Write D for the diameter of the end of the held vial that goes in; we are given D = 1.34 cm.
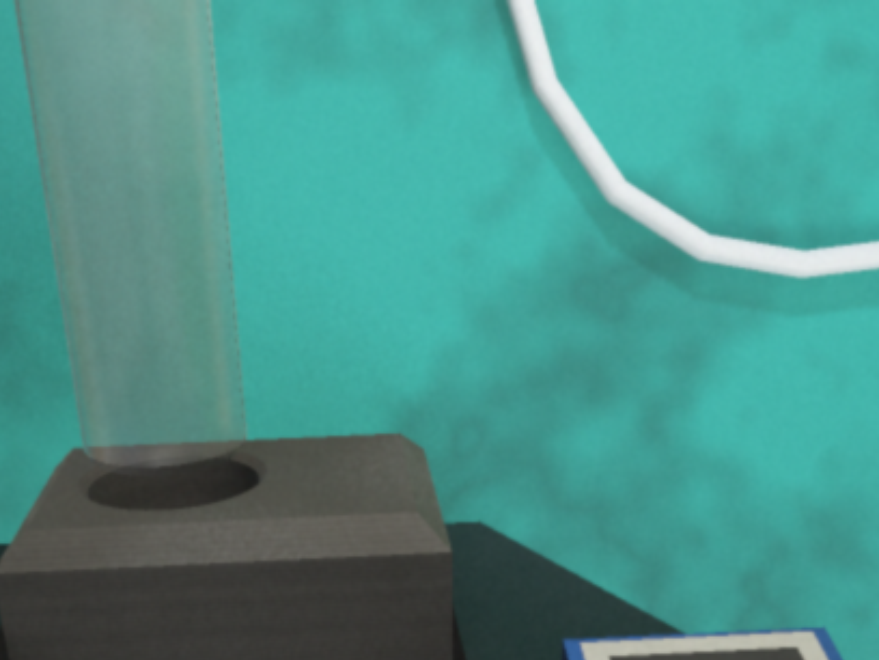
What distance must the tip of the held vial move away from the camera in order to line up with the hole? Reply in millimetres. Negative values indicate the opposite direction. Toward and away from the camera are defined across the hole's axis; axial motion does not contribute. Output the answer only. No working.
-0.3
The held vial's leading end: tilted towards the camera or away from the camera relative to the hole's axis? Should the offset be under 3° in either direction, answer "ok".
ok
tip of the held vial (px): x=167, y=451
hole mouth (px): x=173, y=476
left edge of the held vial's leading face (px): x=93, y=458
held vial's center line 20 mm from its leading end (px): x=136, y=194
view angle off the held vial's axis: 72°
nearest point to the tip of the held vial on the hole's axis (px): x=170, y=452
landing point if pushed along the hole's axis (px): x=170, y=475
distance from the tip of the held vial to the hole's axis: 0.4 mm
